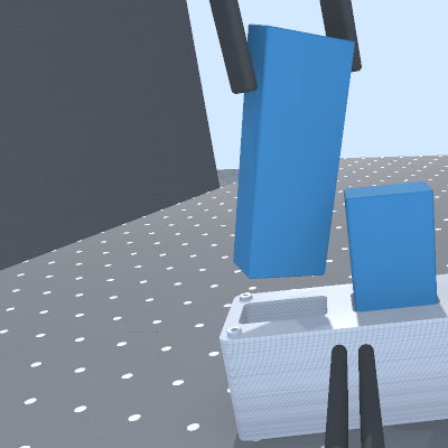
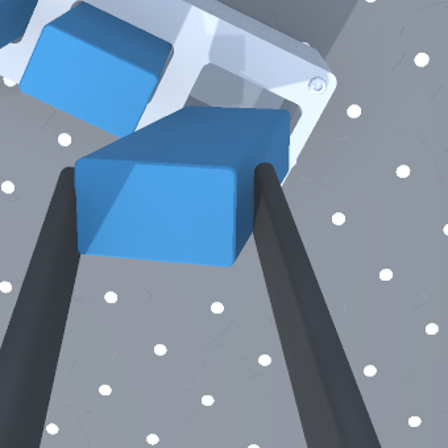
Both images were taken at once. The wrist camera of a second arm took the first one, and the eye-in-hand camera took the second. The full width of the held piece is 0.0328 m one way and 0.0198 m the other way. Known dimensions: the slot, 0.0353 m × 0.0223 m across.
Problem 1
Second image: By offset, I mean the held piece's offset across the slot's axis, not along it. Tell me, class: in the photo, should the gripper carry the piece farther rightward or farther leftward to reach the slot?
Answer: It should carry it farther rightward.

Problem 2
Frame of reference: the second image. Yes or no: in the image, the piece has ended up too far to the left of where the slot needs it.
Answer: Yes

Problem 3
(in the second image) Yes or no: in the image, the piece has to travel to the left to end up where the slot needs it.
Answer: No

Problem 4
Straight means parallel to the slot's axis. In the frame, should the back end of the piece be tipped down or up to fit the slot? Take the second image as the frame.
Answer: down

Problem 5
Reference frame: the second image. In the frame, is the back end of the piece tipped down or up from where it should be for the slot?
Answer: up

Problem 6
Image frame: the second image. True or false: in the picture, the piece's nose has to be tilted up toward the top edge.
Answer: True

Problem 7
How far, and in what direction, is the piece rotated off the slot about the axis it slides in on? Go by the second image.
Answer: 26 degrees counterclockwise

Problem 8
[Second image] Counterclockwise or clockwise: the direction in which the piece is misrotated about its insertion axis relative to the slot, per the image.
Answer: counterclockwise

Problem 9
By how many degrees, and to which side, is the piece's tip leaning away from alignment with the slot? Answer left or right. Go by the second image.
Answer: 11 degrees, right

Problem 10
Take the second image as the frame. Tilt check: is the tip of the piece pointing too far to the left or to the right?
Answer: right

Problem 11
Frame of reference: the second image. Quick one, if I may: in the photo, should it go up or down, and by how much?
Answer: Up, 3.6 mm
